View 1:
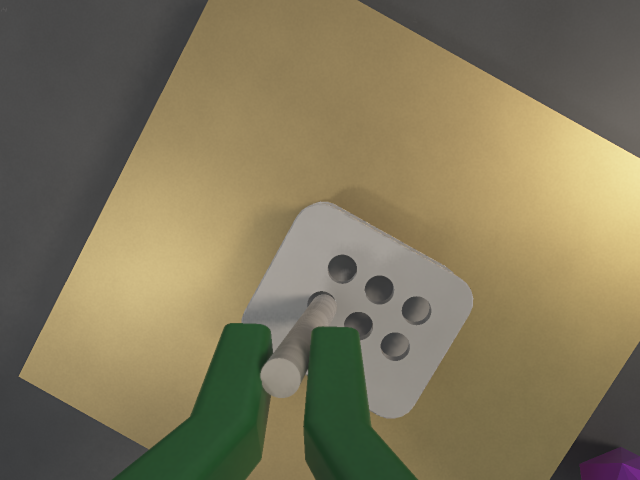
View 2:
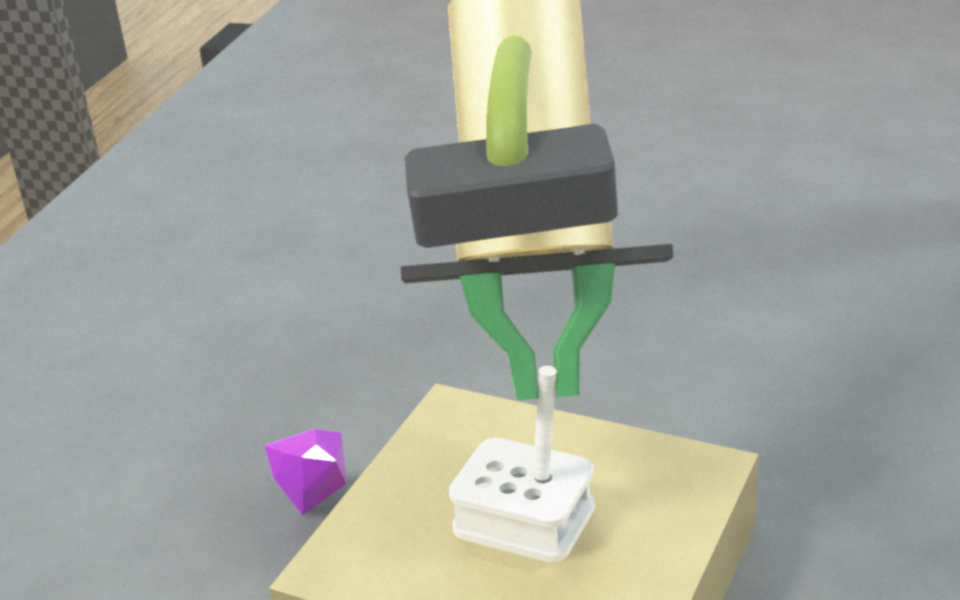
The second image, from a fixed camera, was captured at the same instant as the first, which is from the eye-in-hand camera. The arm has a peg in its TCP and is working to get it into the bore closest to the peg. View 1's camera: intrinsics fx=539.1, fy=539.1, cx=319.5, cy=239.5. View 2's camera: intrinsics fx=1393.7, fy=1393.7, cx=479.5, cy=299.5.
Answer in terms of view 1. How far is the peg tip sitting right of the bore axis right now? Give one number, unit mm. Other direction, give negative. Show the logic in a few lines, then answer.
Tip at (324, 307), bore at (321, 305)
Gap along the axis ≈ 1.9 mm
Pushed straight in, it lands at (324, 305)
Its miss has a component of 2.7 px right
Scale that way ≈ 3.78 px/mm
Offset = 2.7 / 3.78 = 0.7 mm
Answer: 0.7

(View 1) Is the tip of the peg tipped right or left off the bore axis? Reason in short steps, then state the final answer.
Tip at (324, 307)
50 mm back along its center line: (283, 373)
If it were straight, that would be at (310, 372)
The difference has a component of 27.7 px left
At about 5.88 px/mm, that's 27.7 / 5.88 = 4.7 mm
Its back end leans asin(4.7 / 50) = 5° that way, so its tip points right
Answer: right

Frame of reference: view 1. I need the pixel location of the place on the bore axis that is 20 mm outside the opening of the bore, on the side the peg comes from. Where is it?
(317, 324)

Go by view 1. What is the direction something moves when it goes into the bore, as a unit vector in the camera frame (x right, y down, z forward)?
[0.05, -0.10, 0.99]

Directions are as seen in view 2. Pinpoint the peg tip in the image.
(541, 474)

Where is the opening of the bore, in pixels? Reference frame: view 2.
(543, 477)

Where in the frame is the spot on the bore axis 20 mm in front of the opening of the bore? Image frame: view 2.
(541, 439)

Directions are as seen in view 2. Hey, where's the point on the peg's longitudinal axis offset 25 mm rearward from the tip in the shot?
(544, 426)

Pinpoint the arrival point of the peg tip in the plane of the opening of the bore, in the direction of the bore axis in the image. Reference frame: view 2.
(541, 478)

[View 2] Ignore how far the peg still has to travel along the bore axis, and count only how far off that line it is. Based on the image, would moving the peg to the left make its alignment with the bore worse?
Yes
